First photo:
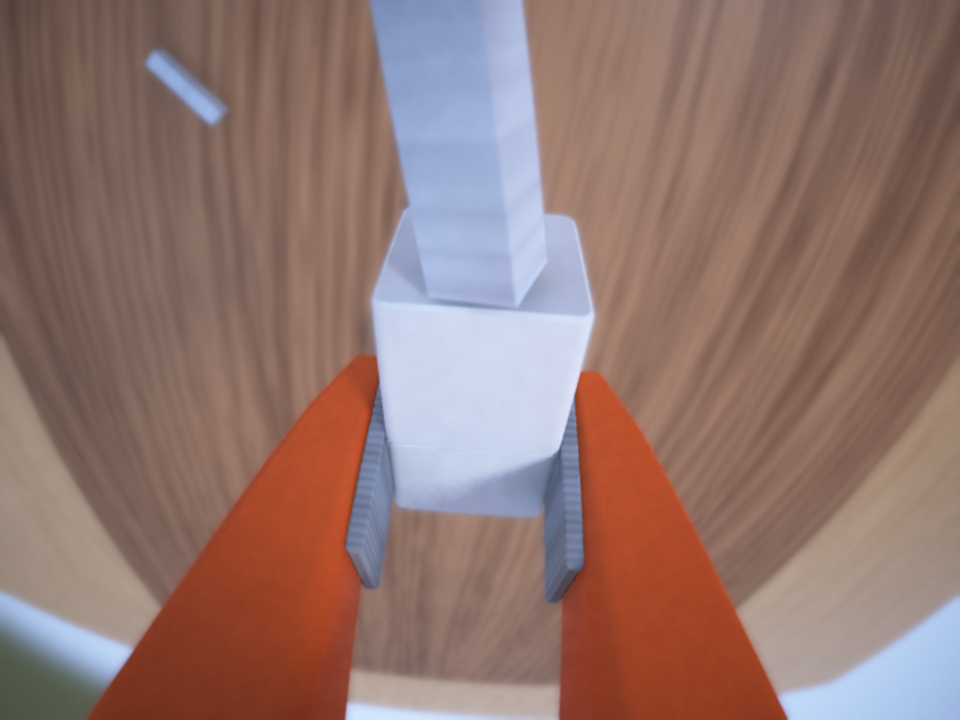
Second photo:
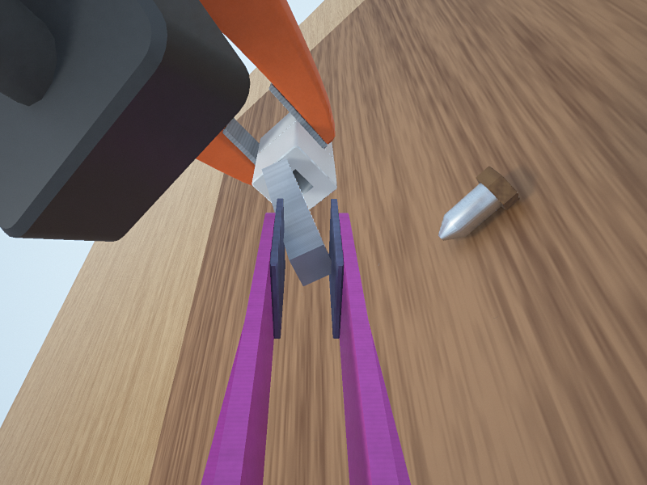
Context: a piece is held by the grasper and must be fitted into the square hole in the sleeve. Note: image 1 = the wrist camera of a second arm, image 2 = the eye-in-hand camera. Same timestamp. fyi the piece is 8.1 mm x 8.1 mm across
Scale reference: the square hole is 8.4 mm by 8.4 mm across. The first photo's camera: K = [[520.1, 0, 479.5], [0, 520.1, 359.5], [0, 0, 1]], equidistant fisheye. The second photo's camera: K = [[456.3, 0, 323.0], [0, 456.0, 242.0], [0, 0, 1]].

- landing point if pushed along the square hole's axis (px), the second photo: (279, 173)
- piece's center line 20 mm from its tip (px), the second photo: (290, 204)
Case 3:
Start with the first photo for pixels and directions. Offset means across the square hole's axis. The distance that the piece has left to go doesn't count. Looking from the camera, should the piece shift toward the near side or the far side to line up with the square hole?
Far side
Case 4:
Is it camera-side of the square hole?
Yes.
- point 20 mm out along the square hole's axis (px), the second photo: (293, 221)
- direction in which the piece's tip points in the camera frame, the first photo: [0.13, 0.78, 0.61]
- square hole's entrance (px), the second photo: (294, 186)
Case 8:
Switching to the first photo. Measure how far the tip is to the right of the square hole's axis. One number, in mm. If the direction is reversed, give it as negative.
0.4
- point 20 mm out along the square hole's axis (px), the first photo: (502, 50)
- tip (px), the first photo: (489, 278)
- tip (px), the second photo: (279, 174)
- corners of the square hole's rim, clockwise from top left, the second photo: (275, 185), (295, 168), (313, 186), (294, 202)
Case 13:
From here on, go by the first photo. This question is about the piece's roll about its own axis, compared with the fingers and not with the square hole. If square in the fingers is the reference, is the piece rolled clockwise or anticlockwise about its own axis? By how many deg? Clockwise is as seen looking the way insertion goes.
22 degrees anticlockwise
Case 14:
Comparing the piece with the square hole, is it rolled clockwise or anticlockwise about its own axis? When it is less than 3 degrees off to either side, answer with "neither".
clockwise
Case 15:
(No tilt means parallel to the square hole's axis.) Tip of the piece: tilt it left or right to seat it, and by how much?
Left by 11°
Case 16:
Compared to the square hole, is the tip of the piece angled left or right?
Right.
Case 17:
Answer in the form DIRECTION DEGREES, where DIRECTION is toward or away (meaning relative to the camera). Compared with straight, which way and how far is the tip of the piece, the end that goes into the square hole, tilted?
toward 5
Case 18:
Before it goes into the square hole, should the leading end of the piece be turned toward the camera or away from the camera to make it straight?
away
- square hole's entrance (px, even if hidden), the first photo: (487, 251)
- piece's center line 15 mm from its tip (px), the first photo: (466, 111)
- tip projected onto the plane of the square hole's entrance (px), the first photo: (488, 288)
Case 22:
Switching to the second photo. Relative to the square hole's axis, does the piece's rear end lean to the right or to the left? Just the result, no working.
right
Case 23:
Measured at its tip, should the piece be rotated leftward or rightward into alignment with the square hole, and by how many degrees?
Rightward, 11°
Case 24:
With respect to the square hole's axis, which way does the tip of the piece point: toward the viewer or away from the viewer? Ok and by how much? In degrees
5 degrees away
